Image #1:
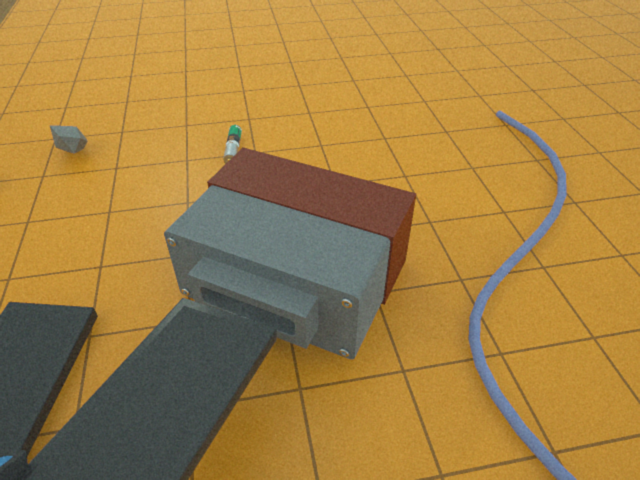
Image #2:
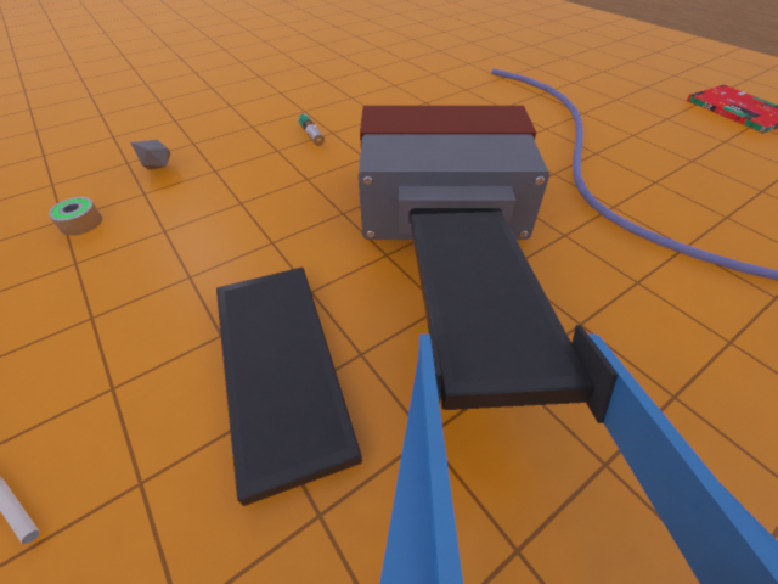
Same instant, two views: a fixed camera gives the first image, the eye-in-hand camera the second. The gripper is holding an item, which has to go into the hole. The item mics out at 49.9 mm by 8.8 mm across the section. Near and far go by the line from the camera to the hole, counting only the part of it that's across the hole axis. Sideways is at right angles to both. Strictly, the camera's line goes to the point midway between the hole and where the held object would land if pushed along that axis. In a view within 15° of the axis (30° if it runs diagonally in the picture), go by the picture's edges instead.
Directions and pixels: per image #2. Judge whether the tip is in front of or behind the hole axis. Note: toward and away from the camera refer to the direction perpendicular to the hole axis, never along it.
In front
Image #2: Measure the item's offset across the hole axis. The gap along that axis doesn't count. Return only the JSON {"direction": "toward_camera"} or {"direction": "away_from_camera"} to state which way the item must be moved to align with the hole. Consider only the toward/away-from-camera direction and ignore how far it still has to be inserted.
{"direction": "away_from_camera"}
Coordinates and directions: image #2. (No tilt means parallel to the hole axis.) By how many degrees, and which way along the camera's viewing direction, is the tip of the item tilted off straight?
7.5° away from the camera
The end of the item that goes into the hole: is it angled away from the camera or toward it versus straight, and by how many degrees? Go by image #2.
Away from the camera, 7.5°
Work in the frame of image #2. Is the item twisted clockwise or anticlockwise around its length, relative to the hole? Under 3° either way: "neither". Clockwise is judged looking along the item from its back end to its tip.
neither
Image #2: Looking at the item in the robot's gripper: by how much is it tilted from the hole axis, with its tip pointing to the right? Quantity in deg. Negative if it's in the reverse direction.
-5.3
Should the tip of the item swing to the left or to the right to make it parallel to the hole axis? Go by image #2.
Right
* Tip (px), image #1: (228, 318)
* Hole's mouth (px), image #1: (246, 311)
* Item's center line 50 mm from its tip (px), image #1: (165, 399)
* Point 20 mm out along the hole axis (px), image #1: (224, 341)
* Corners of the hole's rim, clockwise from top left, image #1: (199, 286), (294, 321), (295, 337), (203, 302)
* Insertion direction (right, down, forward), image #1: [0.42, -0.62, 0.66]
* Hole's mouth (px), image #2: (455, 217)
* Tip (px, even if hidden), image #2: (456, 219)
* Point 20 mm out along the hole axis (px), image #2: (458, 239)
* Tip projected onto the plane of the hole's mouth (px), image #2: (453, 206)
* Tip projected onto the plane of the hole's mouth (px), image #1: (242, 300)
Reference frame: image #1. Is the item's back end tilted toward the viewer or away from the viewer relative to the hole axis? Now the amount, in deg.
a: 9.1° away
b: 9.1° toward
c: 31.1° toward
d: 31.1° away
b
